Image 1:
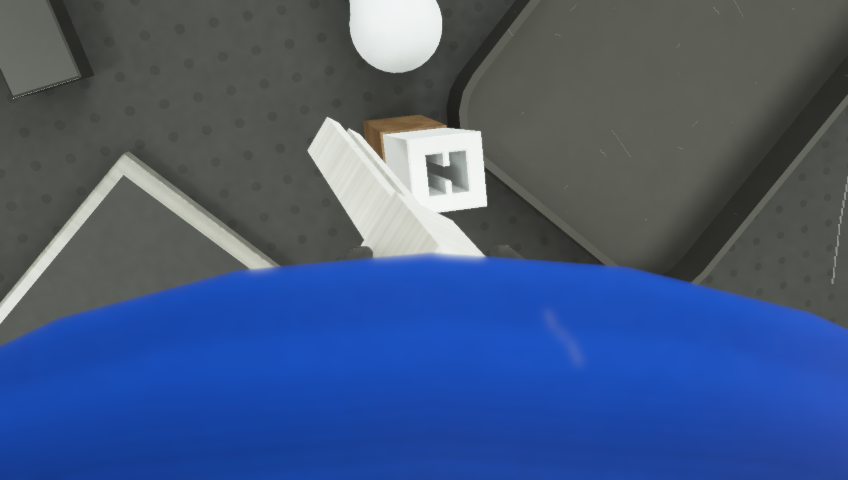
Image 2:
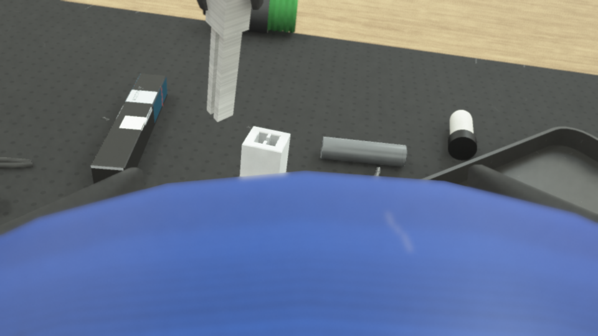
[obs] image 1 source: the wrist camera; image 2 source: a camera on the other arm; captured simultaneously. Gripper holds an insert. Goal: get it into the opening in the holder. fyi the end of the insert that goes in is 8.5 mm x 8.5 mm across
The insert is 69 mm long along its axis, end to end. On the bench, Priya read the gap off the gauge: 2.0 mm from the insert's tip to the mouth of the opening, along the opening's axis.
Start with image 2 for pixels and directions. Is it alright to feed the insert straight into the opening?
Not yet. Swing the insert's tail end 3° left and 18° away from the camera, pivoting on its tip. Turn it 36° counterclockwise, as seen from its tail end. Shift the insert 21.5 mm right and 16.4 mm toward the camera. Then push it straight in.
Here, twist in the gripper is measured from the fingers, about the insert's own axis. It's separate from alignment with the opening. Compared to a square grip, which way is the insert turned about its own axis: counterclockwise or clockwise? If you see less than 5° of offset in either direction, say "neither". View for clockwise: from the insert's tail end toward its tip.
clockwise
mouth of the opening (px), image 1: [447, 173]
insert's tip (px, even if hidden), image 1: [333, 141]
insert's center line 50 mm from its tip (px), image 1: [407, 239]
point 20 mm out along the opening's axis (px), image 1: [470, 181]
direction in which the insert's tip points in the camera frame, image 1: [-0.34, -0.43, 0.84]
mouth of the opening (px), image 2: [266, 138]
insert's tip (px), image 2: [219, 113]
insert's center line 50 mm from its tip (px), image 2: [227, 22]
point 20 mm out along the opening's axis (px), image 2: [270, 96]
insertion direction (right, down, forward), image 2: [-0.11, 0.84, 0.53]
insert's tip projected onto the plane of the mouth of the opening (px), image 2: [219, 117]
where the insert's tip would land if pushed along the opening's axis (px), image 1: [332, 141]
